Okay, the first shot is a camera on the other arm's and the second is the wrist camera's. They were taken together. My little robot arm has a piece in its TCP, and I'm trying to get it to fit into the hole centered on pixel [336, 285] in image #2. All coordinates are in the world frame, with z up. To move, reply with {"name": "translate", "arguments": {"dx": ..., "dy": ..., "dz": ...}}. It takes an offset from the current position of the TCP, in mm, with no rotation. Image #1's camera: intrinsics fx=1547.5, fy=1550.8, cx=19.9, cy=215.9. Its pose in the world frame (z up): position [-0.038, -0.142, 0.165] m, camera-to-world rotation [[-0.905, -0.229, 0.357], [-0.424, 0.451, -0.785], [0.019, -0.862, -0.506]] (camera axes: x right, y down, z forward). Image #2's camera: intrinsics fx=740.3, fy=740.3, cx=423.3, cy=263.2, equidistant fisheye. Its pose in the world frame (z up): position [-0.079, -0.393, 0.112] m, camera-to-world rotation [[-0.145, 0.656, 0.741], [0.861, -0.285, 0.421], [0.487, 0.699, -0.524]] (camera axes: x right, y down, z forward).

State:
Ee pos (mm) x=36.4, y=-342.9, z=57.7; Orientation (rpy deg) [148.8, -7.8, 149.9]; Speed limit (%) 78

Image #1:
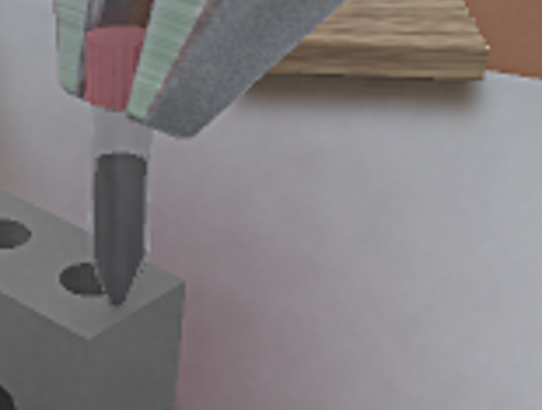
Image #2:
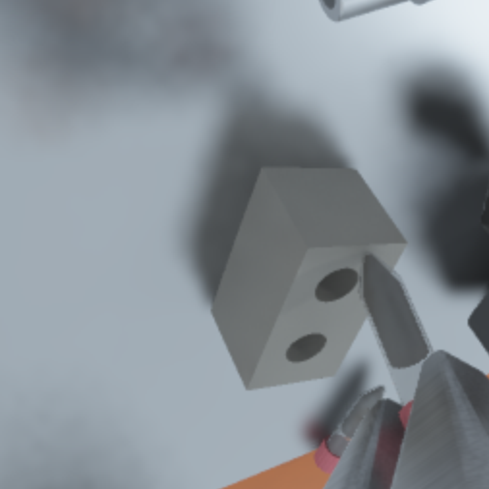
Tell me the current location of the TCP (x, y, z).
x=36.4, y=-342.9, z=57.7

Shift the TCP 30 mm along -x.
{"name": "translate", "arguments": {"dx": -30.0, "dy": 0.0, "dz": 0.0}}

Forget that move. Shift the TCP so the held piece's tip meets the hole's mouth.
{"name": "translate", "arguments": {"dx": 7.5, "dy": -6.3, "dz": -0.3}}
